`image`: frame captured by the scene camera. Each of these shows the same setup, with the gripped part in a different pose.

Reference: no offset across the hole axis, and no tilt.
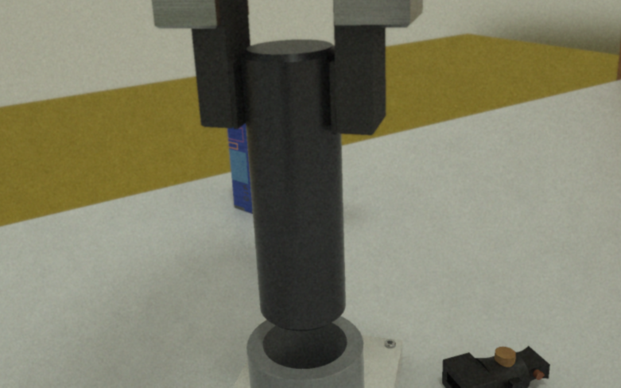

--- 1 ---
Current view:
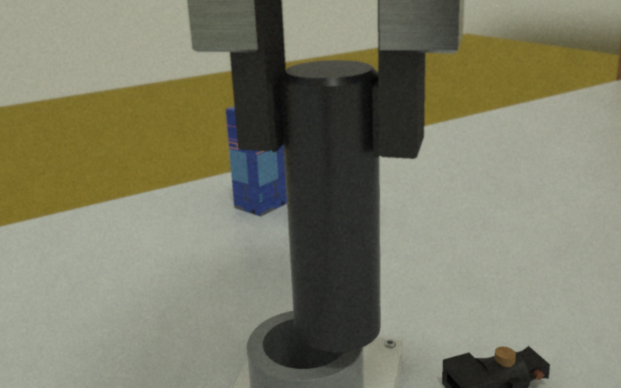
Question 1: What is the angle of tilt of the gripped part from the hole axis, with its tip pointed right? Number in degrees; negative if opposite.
0

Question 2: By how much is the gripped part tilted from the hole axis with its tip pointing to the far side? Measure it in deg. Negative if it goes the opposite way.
0

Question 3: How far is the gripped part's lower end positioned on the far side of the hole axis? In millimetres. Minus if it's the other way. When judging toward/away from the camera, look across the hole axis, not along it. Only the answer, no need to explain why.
-4

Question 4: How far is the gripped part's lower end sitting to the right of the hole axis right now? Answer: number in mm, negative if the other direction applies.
12

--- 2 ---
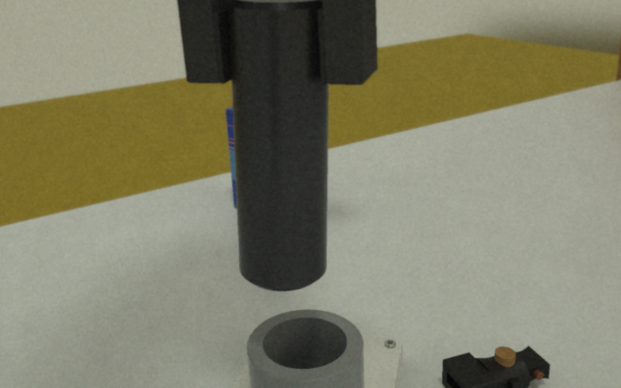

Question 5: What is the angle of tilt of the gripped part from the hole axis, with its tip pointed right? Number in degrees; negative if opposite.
-2

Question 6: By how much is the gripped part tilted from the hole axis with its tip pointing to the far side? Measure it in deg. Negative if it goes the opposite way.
1

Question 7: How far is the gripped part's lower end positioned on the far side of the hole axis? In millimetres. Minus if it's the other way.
2

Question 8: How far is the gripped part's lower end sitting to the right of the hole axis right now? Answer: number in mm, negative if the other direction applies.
-6

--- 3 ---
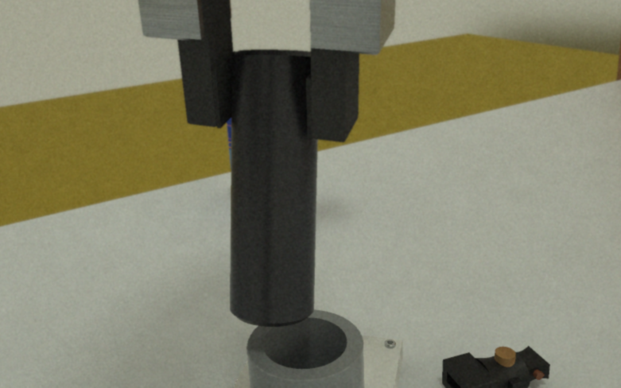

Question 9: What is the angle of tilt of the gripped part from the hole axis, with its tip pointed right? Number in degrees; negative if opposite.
-4

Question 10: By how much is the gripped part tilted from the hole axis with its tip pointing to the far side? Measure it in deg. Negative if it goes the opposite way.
-13

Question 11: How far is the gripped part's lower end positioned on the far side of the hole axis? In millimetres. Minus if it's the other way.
3

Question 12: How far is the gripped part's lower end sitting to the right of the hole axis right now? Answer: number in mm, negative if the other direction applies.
-12

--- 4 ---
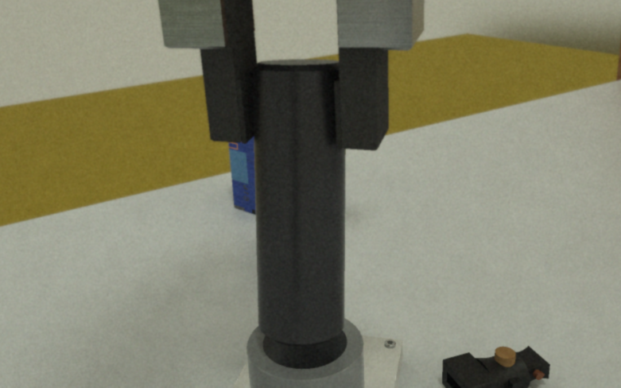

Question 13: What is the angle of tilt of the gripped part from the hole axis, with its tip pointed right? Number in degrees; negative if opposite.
-2

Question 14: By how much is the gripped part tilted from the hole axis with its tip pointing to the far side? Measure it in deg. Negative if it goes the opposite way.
-7

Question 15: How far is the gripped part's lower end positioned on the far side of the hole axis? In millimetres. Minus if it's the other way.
-3

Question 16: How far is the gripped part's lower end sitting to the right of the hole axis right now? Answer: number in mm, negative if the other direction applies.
-1

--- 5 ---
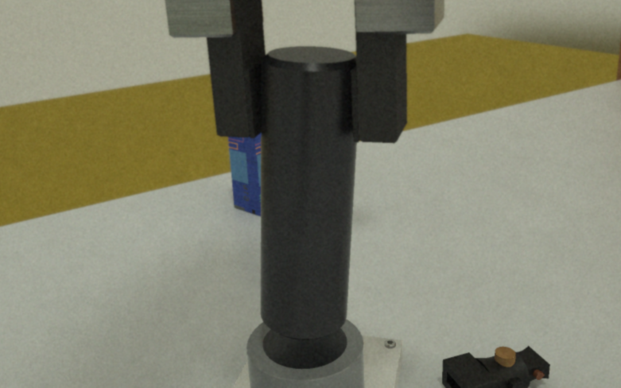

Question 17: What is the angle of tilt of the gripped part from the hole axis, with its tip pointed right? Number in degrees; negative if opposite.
-4

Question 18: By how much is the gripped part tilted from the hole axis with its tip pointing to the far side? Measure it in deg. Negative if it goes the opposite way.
1

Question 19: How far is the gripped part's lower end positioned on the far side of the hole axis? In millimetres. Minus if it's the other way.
-2

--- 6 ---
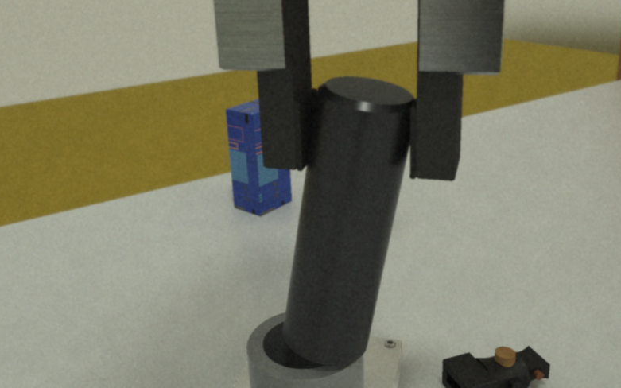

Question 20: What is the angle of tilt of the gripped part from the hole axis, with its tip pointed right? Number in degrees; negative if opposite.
-10

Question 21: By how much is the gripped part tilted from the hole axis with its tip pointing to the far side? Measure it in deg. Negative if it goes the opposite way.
4

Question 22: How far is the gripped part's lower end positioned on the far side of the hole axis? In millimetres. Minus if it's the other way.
-3

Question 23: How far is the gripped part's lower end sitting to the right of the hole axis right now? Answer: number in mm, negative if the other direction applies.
7

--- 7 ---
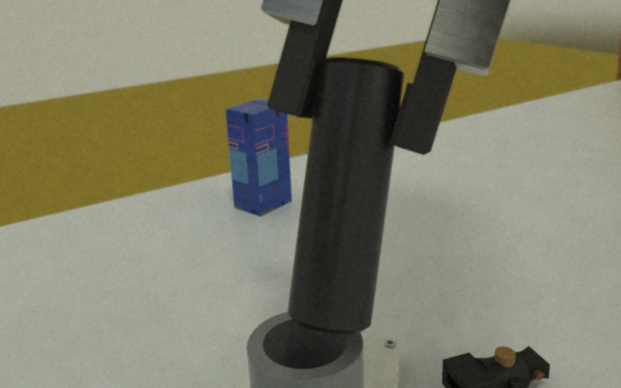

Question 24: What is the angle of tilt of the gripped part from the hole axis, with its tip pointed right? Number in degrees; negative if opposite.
-10

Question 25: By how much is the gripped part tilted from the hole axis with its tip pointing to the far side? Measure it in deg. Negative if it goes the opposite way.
-18

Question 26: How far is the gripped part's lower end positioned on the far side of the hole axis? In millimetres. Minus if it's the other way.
1

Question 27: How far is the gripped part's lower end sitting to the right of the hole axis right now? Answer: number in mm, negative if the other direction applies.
9
